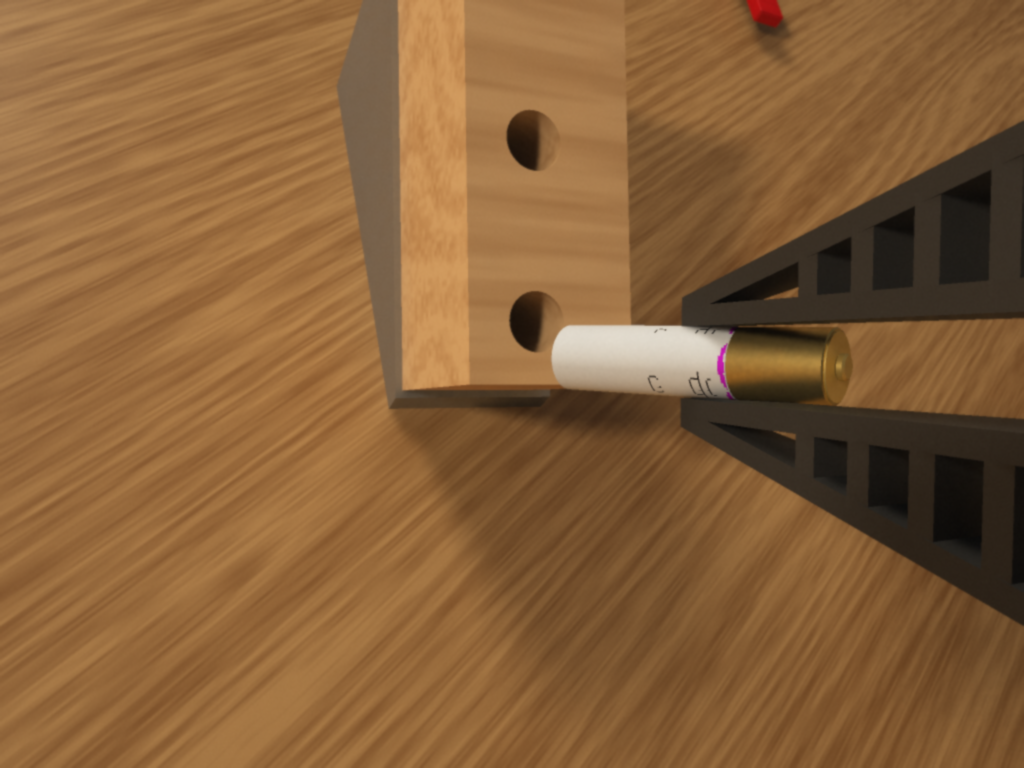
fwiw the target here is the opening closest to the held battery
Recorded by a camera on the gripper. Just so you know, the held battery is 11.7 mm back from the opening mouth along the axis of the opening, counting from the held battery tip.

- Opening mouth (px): (537, 321)
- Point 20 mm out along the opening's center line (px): (596, 308)
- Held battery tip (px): (569, 357)
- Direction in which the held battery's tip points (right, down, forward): [-0.76, -0.05, 0.65]
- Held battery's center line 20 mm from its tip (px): (677, 361)
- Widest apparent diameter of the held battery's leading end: 61 px
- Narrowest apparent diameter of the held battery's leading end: 36 px
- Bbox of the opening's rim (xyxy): [509, 291, 563, 352]
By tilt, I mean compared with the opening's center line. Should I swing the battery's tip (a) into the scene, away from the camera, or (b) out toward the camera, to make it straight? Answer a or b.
a
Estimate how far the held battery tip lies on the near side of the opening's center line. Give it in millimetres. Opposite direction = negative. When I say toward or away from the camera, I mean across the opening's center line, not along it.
1
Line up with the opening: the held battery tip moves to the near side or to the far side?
Far side
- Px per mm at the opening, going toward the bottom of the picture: 5.7
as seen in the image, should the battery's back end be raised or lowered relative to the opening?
it should be raised.
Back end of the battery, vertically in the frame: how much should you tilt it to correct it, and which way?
8.5°, up
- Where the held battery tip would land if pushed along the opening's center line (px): (536, 361)
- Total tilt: 24.0°
